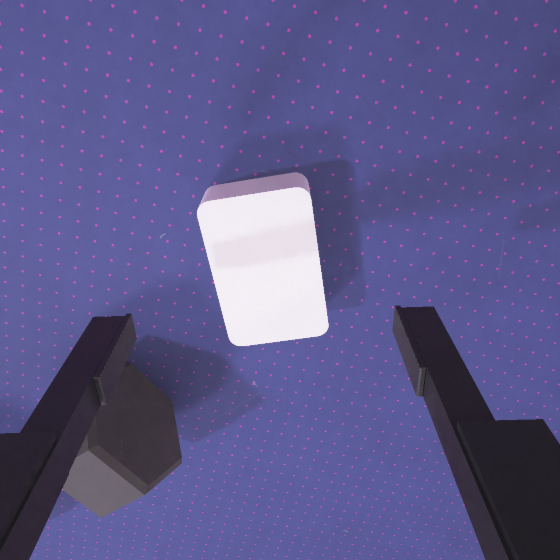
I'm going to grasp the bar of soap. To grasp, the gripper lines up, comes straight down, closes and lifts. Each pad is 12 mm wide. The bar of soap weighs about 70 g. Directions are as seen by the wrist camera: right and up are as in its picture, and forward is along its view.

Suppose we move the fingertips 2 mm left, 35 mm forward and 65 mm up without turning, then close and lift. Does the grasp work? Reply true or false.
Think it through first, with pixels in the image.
Open fingertips: (154, 177) and (371, 169)
Their height above the table: 5 mm
Way in: clear.
The fingers overlap it by 18 mm from their tips.
They only catch its edge, so the first finger pushes it aside.
Answer: false

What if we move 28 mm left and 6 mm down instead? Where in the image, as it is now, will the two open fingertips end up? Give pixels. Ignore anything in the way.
(61, 341) and (319, 333)

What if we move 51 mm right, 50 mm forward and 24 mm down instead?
(269, 366) and (474, 360)
